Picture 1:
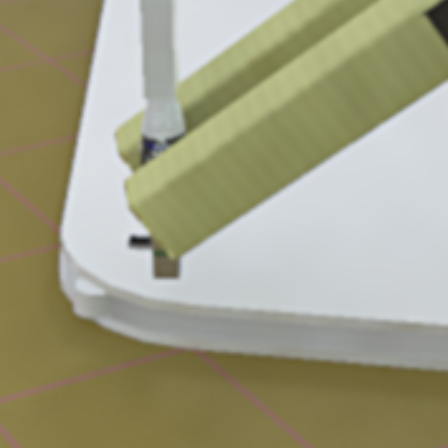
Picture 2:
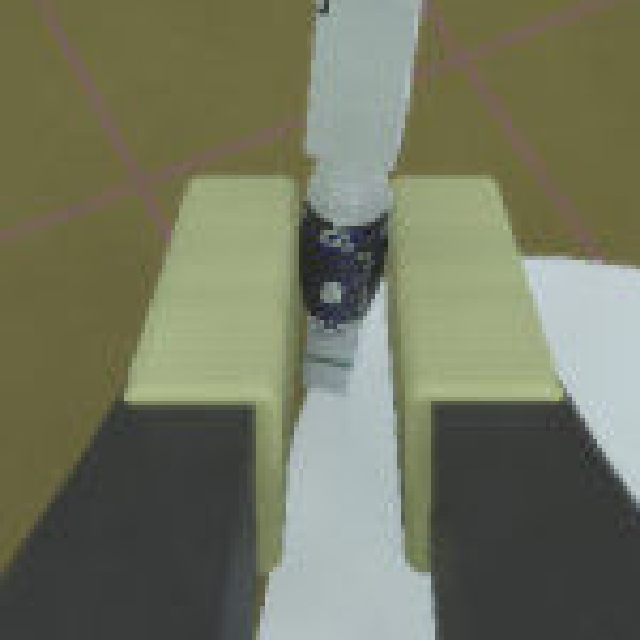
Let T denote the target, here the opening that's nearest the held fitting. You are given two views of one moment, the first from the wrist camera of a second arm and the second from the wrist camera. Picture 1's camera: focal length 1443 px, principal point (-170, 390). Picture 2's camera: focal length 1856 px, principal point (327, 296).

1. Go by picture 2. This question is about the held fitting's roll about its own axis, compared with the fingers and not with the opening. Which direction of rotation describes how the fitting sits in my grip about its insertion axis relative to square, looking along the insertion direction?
Clockwise

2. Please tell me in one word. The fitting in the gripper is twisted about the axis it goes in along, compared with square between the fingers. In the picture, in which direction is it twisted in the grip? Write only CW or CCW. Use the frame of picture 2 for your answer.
CW

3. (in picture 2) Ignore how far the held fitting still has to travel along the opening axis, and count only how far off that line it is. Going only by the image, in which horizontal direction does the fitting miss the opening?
Leftward

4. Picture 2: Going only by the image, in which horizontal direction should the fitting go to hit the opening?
Rightward

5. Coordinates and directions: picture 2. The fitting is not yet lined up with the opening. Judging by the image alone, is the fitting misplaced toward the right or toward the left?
Toward the left

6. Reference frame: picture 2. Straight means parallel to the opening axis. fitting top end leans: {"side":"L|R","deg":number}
{"side":"R","deg":2.3}

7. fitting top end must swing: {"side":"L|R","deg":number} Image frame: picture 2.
{"side":"L","deg":2.3}

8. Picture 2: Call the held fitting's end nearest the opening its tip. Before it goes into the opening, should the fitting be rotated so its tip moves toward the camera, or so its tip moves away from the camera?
It should be rotated so its tip moves away from the camera.

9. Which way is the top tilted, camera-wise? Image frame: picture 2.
Away from the camera.

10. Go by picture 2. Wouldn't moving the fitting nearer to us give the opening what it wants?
No

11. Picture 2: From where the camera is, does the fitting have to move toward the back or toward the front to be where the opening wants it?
back
